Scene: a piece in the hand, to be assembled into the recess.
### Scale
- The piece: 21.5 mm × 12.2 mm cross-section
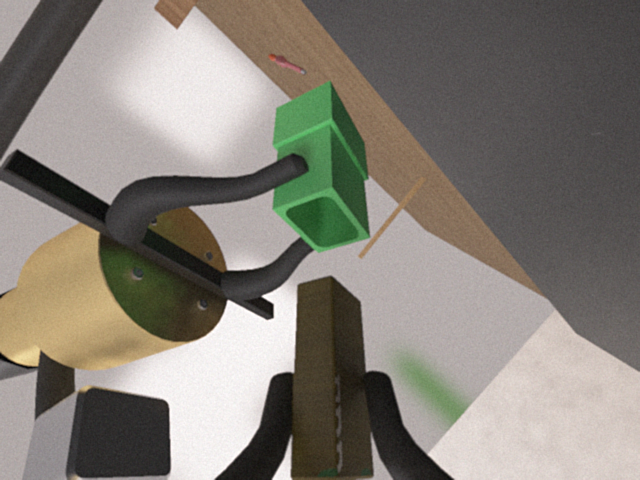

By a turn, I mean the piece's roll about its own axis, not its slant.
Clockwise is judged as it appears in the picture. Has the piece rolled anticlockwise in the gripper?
Yes
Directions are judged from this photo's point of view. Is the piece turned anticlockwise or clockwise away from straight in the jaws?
Anticlockwise
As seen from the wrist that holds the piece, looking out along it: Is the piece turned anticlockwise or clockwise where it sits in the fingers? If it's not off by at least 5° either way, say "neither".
Anticlockwise
